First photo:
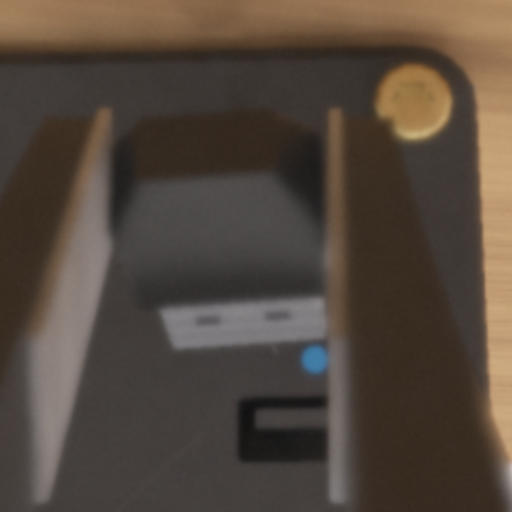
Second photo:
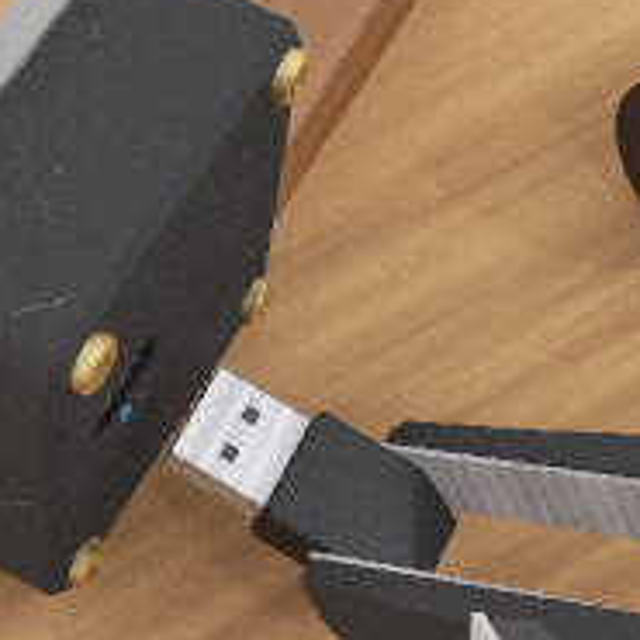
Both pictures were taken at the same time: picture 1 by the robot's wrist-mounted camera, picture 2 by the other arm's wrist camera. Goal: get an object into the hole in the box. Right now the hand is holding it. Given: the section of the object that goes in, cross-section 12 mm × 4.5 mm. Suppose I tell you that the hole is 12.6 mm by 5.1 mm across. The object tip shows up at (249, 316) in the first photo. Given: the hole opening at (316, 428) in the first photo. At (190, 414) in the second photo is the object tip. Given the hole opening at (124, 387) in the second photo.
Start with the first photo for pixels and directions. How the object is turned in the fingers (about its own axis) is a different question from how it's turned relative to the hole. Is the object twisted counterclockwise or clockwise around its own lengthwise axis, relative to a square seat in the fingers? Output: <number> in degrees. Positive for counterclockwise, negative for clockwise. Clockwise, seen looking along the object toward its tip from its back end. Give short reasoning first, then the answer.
Across its tip, its midline runs from (173, 322) to (325, 311)
Square in the fingers, that would run from (173, 318) to (325, 315)
So it's rolled about 3° counterclockwise
Answer: 3
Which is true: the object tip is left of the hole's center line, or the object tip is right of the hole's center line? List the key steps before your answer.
Tip at (249, 316), hole at (316, 428)
Gap along the axis ≈ 5.7 mm
Pushed straight in, it lands at (252, 325)
Its miss has a component of 64.2 px left
Scale that way ≈ 12.44 px/mm
Offset = 64.2 / 12.44 = 5.2 mm
Answer: left
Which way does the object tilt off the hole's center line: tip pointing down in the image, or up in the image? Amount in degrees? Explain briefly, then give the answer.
Tip at (249, 316)
30 mm back along its center line: (207, 152)
If it were straight, that would be at (226, 259)
The difference has a component of 109.1 px up in the image
At about 15.31 px/mm, that's 109.1 / 15.31 = 7.1 mm
Its back end leans asin(7.1 / 30) = 14° that way, so its tip points down in the image
Answer: down, 14 degrees
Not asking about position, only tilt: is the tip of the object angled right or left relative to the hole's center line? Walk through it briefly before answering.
Tip at (249, 316)
30 mm back along its center line: (207, 152)
If it were straight, that would be at (226, 259)
The difference has a component of 22.0 px left
At about 15.31 px/mm, that's 22.0 / 15.31 = 1.4 mm
Its back end leans asin(1.4 / 30) = 3° that way, so its tip points right
Answer: right
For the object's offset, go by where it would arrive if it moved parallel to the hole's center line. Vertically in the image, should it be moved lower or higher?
Lower
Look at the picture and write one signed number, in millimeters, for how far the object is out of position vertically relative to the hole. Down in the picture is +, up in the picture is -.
-8.1 mm
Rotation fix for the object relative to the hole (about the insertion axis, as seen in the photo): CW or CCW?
CW
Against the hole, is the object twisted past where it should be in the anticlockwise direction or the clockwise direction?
anticlockwise
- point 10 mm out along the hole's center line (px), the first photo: (313, 419)
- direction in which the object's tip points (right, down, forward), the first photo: [0.06, 0.55, 0.83]
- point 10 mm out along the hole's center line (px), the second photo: (207, 428)
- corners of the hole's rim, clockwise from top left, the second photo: (154, 331), (152, 356), (94, 443), (95, 418)
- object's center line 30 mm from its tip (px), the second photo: (425, 555)
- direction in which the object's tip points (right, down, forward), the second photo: [-0.86, -0.51, 0.04]
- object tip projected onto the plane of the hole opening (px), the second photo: (144, 392)
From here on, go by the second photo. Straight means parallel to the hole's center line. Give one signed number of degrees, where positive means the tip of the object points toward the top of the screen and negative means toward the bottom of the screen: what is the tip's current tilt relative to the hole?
4
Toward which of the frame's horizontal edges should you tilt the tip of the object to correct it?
Toward the bottom edge
